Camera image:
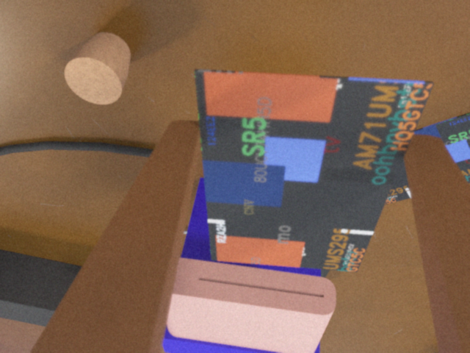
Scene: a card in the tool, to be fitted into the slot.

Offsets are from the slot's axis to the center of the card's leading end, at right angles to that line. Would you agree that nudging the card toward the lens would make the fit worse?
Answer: Yes

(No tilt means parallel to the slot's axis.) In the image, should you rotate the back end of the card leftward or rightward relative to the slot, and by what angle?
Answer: Rightward, 2°

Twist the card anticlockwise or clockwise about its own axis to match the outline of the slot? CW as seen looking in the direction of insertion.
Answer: Clockwise
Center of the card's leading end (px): (283, 265)
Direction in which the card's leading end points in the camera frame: [0.01, 0.65, 0.76]
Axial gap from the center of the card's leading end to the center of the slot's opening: 30 mm
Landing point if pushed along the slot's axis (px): (275, 300)
